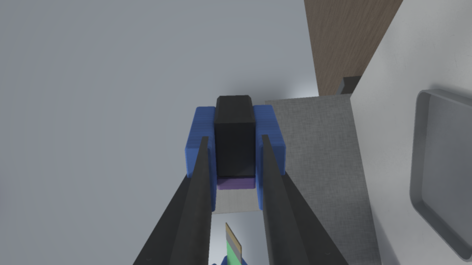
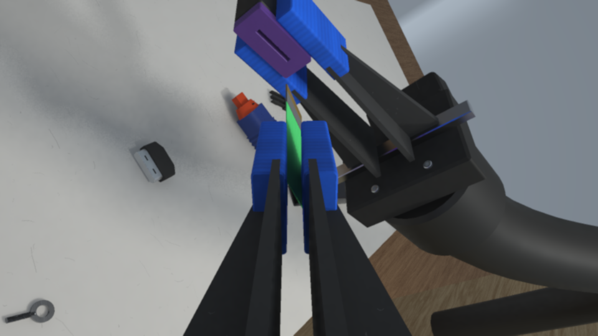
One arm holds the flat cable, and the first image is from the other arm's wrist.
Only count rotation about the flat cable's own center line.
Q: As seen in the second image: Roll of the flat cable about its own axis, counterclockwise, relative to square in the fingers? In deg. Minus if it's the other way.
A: 18.3

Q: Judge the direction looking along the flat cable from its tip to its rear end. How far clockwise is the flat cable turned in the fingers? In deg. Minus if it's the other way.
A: 18.3

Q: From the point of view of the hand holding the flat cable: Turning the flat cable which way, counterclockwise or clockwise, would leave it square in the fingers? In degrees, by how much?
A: Clockwise, 18.3°
